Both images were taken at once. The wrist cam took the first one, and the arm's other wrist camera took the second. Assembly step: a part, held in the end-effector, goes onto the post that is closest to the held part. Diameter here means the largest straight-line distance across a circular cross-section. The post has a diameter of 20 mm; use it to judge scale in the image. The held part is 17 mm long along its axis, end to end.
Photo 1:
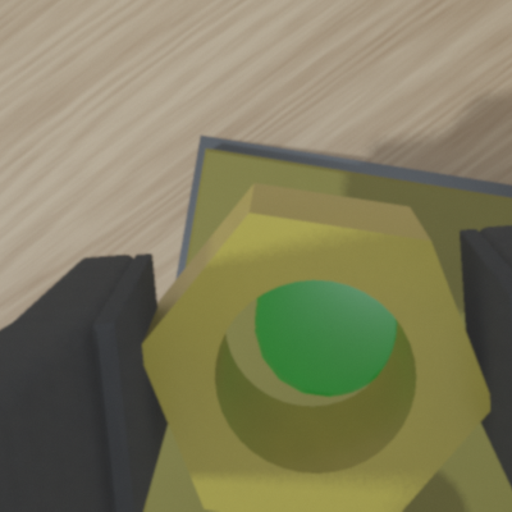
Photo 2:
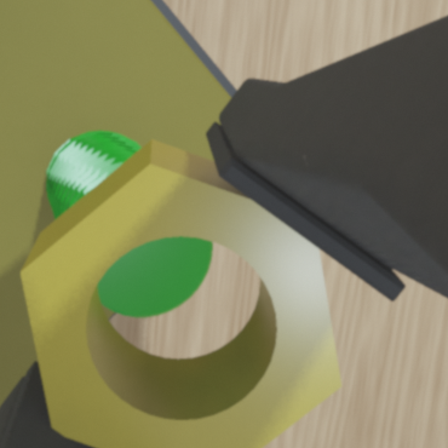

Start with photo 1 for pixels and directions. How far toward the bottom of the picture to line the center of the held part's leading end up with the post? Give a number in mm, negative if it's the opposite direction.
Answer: 1.0
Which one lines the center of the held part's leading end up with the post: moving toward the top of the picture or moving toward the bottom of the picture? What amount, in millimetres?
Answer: Down, 1.0 mm
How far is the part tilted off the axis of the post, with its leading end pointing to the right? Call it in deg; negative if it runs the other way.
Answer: -6
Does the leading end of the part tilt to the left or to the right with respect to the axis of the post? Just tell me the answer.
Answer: Left
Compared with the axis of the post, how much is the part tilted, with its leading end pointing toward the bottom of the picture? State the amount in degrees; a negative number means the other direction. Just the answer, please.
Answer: -12
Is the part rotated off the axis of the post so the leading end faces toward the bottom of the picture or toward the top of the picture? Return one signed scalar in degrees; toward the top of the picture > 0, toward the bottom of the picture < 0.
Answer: 12
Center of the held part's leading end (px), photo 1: (310, 323)
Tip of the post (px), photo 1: (326, 322)
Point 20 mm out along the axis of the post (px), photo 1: (312, 342)
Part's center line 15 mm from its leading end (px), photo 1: (314, 370)
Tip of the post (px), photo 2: (147, 253)
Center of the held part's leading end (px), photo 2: (178, 280)
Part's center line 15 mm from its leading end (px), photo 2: (180, 322)
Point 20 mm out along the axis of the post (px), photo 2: (185, 309)
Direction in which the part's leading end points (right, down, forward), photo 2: [0.04, -0.12, 0.99]
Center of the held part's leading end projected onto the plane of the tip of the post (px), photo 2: (157, 252)
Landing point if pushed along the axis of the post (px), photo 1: (318, 314)
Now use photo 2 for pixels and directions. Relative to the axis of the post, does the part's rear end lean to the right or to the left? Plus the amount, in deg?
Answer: Left, 14°
